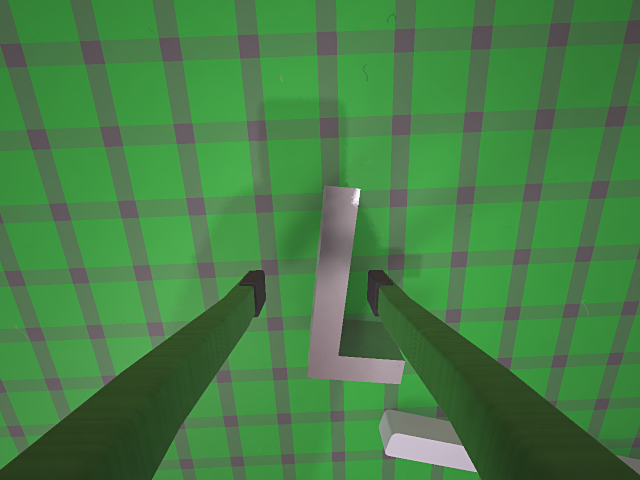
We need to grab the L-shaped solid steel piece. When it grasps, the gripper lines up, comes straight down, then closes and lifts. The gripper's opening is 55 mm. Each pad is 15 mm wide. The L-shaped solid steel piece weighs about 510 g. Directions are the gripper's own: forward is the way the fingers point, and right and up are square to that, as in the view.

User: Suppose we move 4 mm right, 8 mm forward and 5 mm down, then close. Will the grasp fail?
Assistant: No.

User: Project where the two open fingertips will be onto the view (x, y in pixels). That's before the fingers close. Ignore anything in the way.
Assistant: [276, 288] and [371, 287]

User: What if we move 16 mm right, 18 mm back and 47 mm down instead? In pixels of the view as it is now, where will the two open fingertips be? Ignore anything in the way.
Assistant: [295, 387] and [402, 386]

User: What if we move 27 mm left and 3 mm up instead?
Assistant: [213, 280] and [316, 279]
